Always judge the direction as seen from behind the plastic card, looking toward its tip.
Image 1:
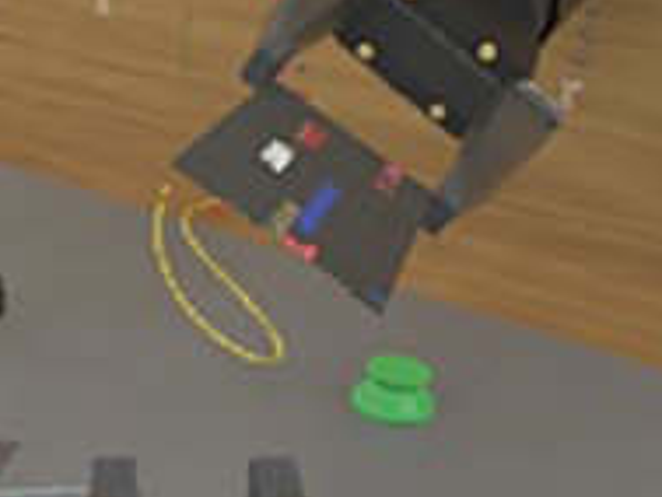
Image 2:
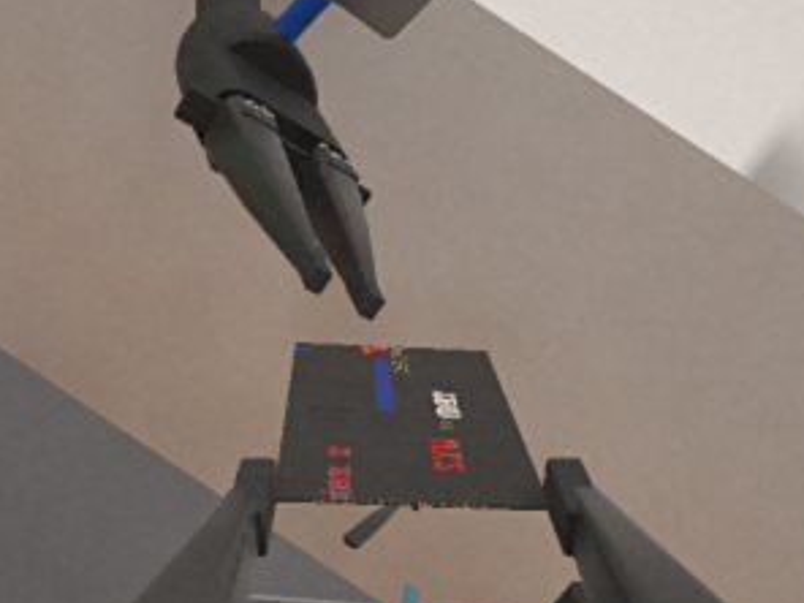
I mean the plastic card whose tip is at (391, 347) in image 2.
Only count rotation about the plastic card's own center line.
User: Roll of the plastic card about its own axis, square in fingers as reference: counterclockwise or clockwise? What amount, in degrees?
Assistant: 3° clockwise
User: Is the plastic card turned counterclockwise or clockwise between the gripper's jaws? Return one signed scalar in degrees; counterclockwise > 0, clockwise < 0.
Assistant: -3
